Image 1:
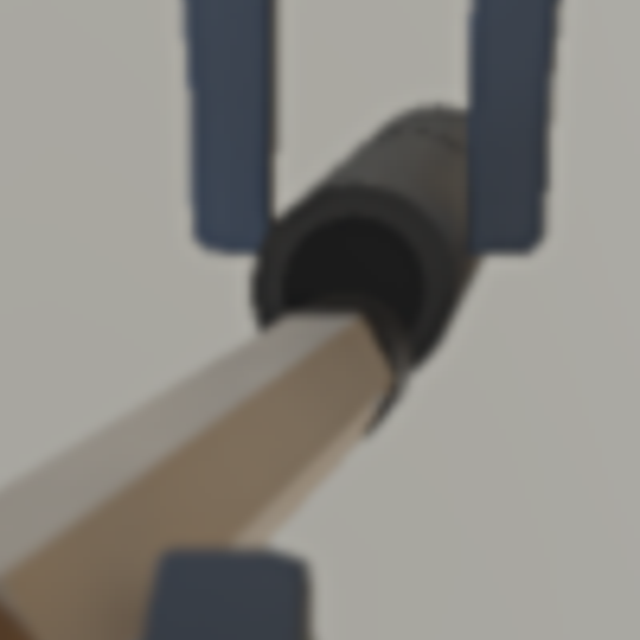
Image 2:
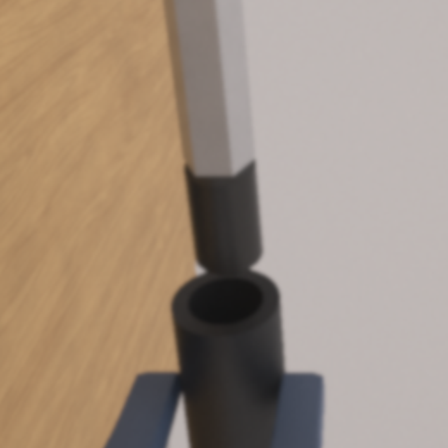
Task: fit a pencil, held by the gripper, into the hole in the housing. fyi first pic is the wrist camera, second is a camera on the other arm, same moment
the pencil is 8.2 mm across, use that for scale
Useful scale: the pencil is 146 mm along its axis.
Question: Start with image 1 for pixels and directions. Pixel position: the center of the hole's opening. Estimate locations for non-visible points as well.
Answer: x=353, y=288
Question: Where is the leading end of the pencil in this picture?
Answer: x=346, y=360
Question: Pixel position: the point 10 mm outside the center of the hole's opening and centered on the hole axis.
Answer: x=338, y=307
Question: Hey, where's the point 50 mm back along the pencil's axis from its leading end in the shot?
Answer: x=251, y=438
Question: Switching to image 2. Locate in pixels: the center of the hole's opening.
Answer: x=225, y=300
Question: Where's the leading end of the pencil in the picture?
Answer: x=229, y=259
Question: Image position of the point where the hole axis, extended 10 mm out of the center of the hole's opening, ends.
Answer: x=218, y=230
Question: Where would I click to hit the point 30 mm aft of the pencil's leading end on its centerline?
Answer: x=206, y=35
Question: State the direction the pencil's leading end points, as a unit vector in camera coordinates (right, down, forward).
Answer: [0.00, 0.86, 0.52]
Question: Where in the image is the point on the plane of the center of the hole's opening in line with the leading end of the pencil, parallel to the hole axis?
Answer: x=231, y=279
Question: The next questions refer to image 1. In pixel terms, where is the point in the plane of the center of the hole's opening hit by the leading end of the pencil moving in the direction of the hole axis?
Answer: x=351, y=354
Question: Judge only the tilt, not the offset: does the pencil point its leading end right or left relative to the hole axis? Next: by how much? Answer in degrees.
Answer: 0°
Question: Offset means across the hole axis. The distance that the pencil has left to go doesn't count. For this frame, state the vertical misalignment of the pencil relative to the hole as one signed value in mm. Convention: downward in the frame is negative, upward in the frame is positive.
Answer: -4.0 mm
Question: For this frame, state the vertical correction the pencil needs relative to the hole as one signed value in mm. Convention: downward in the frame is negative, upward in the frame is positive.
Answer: +4.0 mm
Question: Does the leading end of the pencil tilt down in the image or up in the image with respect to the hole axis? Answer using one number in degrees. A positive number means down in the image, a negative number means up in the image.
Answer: 3
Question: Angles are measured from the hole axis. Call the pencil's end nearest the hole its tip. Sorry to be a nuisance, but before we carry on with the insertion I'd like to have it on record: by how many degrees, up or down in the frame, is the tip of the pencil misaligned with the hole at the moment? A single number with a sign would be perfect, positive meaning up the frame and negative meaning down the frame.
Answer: -3°
